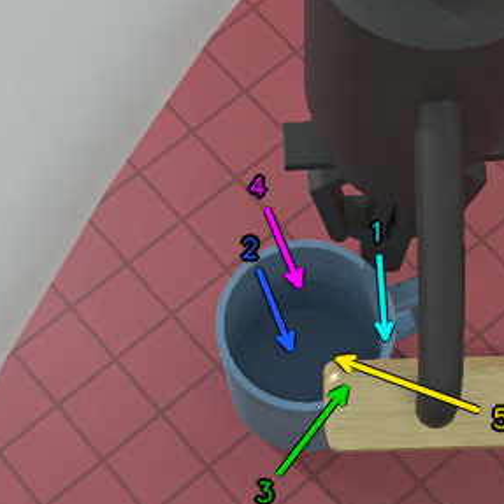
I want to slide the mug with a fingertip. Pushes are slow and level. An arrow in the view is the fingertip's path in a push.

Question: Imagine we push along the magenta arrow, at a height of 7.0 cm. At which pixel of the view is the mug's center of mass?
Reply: (316, 352)

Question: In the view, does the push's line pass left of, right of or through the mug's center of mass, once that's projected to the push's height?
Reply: Through it

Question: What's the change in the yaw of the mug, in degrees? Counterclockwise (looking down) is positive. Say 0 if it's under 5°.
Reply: 0
